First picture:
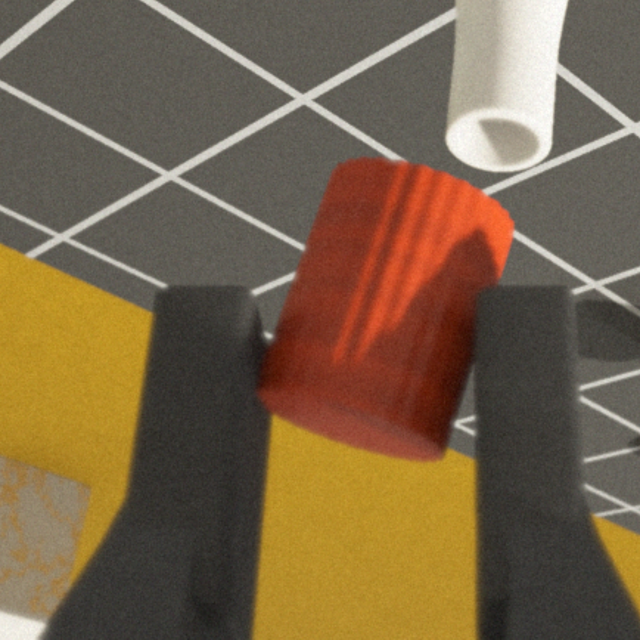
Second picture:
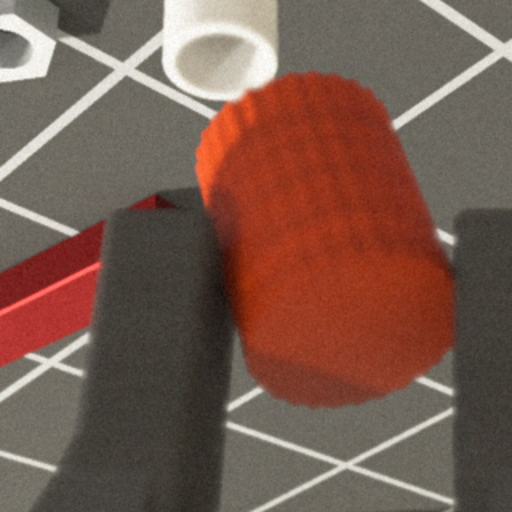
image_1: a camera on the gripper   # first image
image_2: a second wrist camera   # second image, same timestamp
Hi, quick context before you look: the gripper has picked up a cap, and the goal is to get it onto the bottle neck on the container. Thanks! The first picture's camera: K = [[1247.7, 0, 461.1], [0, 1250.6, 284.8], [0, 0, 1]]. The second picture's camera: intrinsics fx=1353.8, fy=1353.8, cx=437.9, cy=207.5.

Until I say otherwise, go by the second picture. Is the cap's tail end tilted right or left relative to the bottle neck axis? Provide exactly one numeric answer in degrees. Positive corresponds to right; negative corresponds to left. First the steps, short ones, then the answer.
Leading end at (296, 150)
20 mm back along its center line: (349, 312)
If it were straight, that would be at (302, 341)
The difference has a component of 46.1 px right
At about 12.3 px/mm, that's 46.1 / 12.3 = 3.7 mm
Its tail end leans asin(3.7 / 20) = 11° that way, so its leading end points left
Answer: 11
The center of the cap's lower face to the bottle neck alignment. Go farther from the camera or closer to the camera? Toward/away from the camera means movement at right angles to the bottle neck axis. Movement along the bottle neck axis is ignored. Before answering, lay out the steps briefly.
The second picture: leading end at (296, 150), bottle neck at (221, 63)
The first picture: leading end at (422, 204), bottle neck at (497, 142)
Let g be the gap along the axis, d the offset away from the second picture's camera, and s the offset to the right in the second picture
s ≈ 6.7 mm
In the second picture it looks 7.6 mm out along the axis: 0.74 g + 0.67 d - 0.02 s = 7.6
In the first picture it looks 6.4 mm out along the axis: 0.82 g - 0.57 d - 0.04 s = 6.4
Solving: g = 9.1 mm, d = 1.4 mm
Answer: closer
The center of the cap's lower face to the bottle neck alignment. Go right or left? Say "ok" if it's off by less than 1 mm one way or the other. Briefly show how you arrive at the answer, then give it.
Leading end at (296, 150), bottle neck at (221, 63)
Gap along the axis ≈ 9.2 mm
Pushed straight on, it lands at (293, 74)
Its miss has a component of 72.3 px right
Scale that way ≈ 10.75 px/mm
Offset = 72.3 / 10.75 = 6.7 mm
Answer: left
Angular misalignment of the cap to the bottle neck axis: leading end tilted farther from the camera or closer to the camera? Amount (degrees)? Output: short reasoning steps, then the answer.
If it were straight, the cap would be seen about 52° from end-on
It's seen about 43° from end-on
Its tail end leans 52 - 43 = 9° closer to the camera, so its leading end points farther from the camera
Answer: 9° farther
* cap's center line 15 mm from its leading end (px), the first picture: (373, 349)
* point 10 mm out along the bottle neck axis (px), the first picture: (490, 228)
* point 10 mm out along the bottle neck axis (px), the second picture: (220, 148)
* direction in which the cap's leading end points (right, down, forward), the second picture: [-0.29, -0.68, 0.67]
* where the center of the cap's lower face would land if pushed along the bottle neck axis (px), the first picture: (432, 125)
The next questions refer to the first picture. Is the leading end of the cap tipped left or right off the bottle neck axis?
right
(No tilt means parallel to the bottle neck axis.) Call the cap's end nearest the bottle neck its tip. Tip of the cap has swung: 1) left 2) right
2
